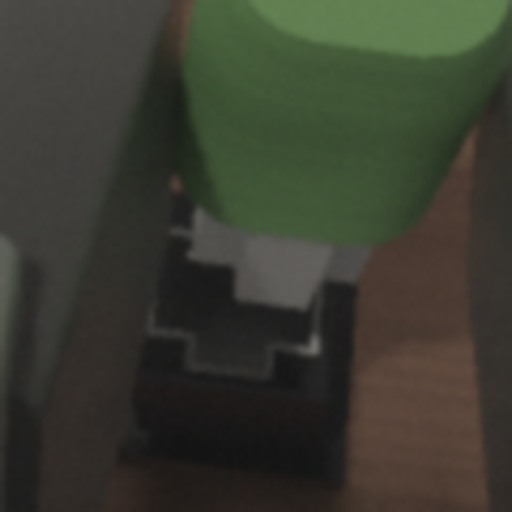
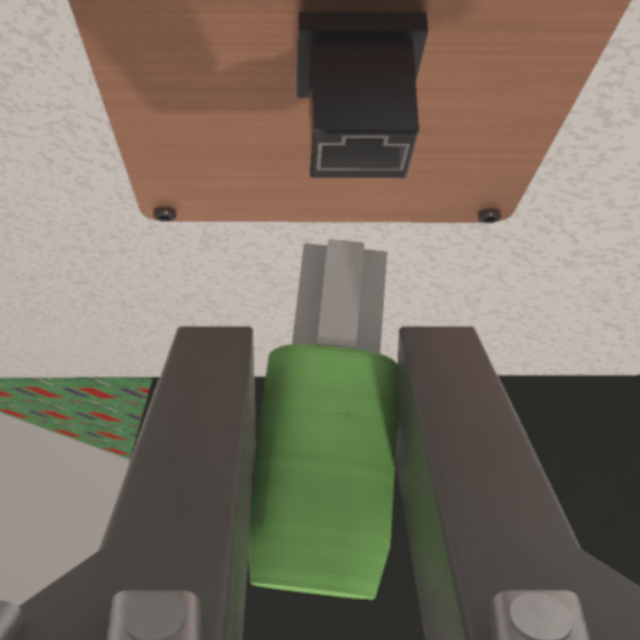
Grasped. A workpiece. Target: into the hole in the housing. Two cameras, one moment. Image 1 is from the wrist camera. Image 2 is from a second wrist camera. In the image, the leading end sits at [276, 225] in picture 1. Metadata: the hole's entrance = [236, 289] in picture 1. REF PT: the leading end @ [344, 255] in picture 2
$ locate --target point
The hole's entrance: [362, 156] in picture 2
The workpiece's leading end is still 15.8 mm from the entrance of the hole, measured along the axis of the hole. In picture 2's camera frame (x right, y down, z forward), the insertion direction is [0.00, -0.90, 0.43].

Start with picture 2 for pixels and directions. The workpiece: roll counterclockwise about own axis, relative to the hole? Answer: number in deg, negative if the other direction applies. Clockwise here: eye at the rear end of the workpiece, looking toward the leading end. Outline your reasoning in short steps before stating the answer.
Across its leading end, its midline runs from [303, 251] to [385, 259]
Matched to the hole, that would run from [303, 251] to [385, 260]
So it's rolled about 1° counterclockwise
So: 1
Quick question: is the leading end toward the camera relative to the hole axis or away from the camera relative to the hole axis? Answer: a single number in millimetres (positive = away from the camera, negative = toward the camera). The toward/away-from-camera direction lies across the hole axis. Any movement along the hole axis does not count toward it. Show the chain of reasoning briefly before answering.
Picture 2: leading end at [344, 255], hole at [362, 156]
Picture 1: leading end at [276, 225], hole at [236, 289]
Let g be the gap along the axis, d the offset away from picture 2's camera, and s the offset to the right in picture 2
s ≈ -3.0 mm
In picture 2 it looks 13.8 mm out along the axis: 0.88 g + 0.48 d + 0.01 s = 13.8
In picture 1 it looks 4.2 mm out along the axis: 0.29 g + 0.96 d + 0.05 s = 4.2
Solving: g = 15.9 mm, d = -0.3 mm
So: -0.3
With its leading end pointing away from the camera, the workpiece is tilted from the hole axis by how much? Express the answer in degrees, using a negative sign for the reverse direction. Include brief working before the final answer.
If it were straight, the workpiece would be seen about 68° from end-on
It's seen about 67° from end-on
Its rear end leans 68 - 67 = 1° toward the camera, so its leading end points away from the camera
So: 1
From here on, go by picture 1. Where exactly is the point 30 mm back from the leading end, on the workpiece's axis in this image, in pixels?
[336, 61]
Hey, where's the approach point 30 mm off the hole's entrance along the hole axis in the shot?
[231, 146]
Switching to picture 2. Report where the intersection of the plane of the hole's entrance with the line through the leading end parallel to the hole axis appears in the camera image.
[341, 156]
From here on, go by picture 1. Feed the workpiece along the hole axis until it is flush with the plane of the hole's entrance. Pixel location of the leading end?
[275, 294]
